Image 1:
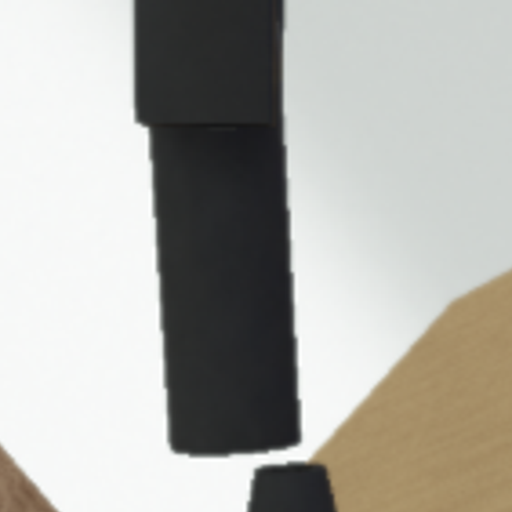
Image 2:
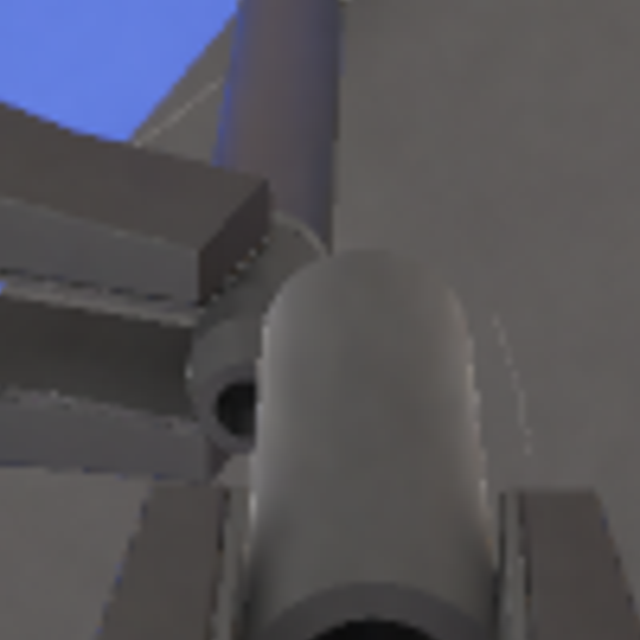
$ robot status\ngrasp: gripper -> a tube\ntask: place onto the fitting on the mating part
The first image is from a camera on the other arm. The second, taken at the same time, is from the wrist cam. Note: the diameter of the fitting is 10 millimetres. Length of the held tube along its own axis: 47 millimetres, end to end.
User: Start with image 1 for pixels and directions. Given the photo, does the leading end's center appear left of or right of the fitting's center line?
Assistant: left
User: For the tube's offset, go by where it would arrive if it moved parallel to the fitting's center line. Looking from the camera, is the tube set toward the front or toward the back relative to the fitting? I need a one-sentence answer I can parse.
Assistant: It is set toward the back.
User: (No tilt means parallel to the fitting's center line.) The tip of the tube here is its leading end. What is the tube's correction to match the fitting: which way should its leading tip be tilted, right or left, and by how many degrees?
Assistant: Left, 1.7 degrees
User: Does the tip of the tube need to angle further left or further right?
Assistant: Further left
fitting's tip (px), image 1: (290,467)
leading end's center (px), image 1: (235,447)
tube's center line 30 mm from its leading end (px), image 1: (219,177)
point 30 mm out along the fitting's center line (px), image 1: (282,181)
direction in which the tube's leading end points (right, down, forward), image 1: [0.06, 1.00, 0.07]
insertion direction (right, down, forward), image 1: [0.03, 1.00, 0.09]
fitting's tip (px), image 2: (248,409)
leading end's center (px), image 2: (365,341)
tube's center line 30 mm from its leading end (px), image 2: (369,549)
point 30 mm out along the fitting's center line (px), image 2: (223,636)
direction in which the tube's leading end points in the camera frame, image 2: [0.01, -0.37, 0.93]
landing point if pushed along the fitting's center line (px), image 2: (365,335)
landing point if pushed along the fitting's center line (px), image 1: (236,456)
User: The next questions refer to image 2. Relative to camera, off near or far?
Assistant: Near
